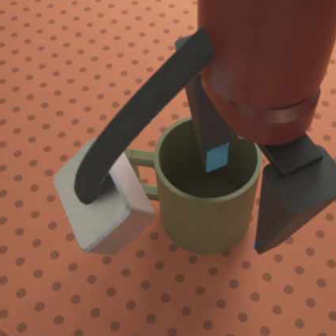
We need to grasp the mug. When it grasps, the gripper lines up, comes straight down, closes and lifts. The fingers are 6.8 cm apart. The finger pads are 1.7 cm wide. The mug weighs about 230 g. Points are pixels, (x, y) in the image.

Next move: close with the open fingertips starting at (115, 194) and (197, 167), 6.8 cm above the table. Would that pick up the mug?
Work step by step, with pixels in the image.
Way in: clear.
The fingers overlap it by 2.2 cm from their tips.
Width at the pads: 0.6 cm
Once gripped, the pads press on it about 10° from head-on.
Weight: about 230 g
Center of mass: (199, 190), 3.3 cm horizontally from the middle of where it's gripped
The pads can hold that.
Answer: Yes.
